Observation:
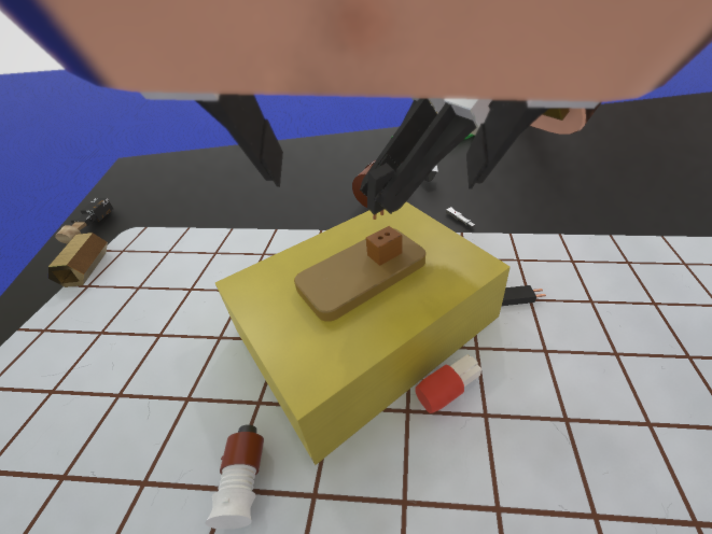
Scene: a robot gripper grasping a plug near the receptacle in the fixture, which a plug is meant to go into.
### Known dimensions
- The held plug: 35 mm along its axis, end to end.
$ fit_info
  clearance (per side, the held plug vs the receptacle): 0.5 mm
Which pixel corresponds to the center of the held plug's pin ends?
(378, 216)
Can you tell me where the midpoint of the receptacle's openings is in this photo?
(383, 235)
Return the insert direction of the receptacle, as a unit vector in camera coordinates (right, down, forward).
[0.03, 0.79, 0.61]
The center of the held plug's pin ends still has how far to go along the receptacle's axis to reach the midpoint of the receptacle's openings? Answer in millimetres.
15.6 mm
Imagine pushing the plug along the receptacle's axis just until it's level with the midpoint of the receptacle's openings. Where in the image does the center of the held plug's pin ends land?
(379, 238)
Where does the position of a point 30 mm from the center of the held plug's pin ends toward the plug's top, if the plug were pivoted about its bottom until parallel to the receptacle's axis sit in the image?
(375, 167)
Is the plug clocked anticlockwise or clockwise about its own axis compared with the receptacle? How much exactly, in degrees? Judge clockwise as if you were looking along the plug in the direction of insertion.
Unclear from this view: somewhere between 18° clockwise and 15° anticlockwise. A closer look or another angle would help.
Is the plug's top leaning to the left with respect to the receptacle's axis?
no
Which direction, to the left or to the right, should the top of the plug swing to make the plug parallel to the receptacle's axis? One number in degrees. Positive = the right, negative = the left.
-5
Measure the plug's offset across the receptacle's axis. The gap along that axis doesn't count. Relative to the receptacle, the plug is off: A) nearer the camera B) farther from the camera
A
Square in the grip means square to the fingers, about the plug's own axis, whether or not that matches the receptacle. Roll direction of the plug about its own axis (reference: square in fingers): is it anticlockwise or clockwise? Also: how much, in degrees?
Hard to tell from this view: somewhere between 29° clockwise and 5° anticlockwise. A closer look or another angle would help.
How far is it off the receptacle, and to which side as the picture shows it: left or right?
2.5 mm to the left
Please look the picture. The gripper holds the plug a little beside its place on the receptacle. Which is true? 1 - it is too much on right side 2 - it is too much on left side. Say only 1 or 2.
2
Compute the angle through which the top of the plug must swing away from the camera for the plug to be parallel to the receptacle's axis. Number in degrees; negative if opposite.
17
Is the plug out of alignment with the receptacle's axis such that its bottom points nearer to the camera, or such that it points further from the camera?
further
